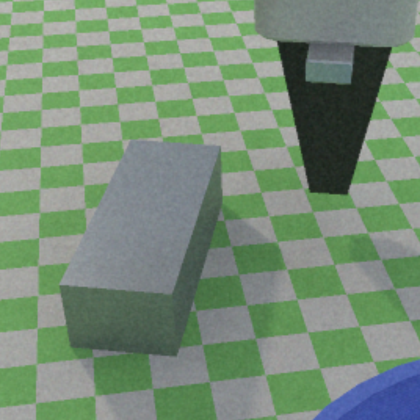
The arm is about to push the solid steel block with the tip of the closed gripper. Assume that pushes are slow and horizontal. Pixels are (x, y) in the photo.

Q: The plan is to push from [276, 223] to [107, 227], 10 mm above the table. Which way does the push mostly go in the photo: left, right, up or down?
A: left

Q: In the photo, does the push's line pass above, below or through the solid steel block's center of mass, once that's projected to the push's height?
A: Above it

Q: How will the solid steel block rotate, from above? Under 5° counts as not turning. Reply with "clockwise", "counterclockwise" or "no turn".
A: counterclockwise
